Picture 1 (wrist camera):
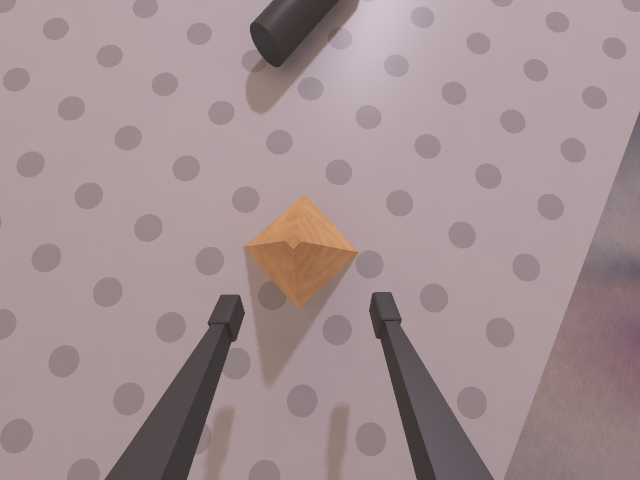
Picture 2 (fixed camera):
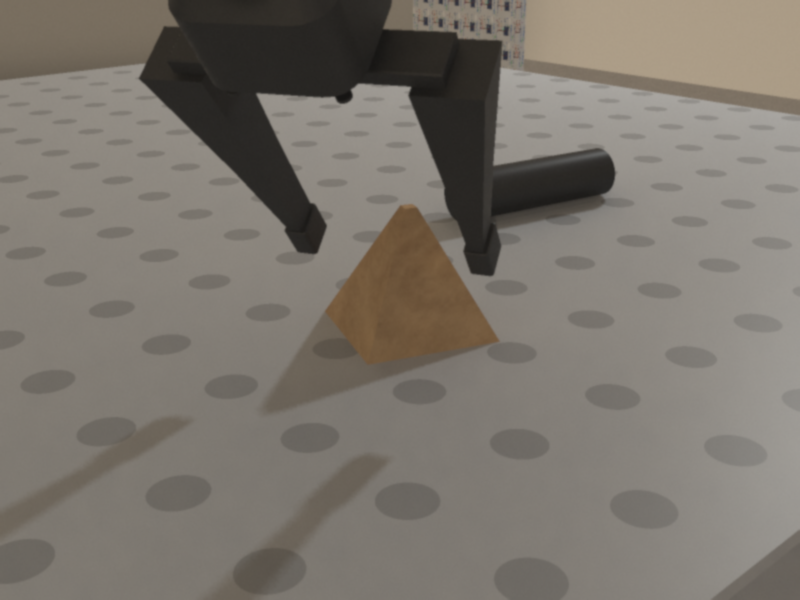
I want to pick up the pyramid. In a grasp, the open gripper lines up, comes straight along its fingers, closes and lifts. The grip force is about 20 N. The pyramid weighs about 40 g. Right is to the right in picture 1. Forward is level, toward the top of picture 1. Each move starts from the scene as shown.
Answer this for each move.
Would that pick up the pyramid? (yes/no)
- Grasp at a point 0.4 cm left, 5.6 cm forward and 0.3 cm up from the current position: no
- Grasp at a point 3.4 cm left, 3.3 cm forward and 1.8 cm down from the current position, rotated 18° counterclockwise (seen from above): no
